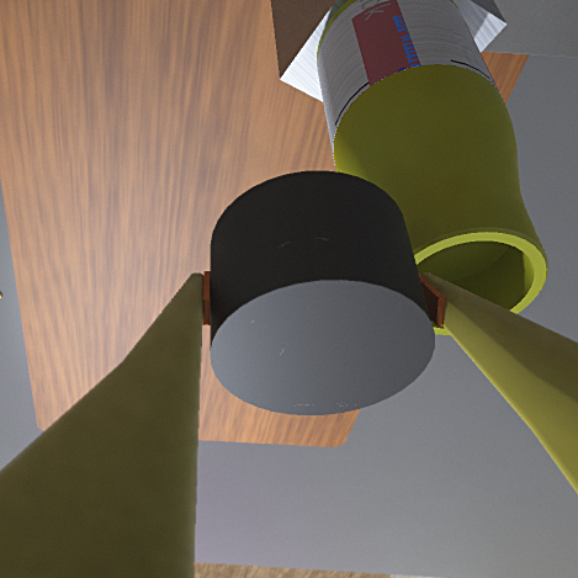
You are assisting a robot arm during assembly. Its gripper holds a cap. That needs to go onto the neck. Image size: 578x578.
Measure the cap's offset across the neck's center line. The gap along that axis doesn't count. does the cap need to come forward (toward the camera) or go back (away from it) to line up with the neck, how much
back, 28 mm
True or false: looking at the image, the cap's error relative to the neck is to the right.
False
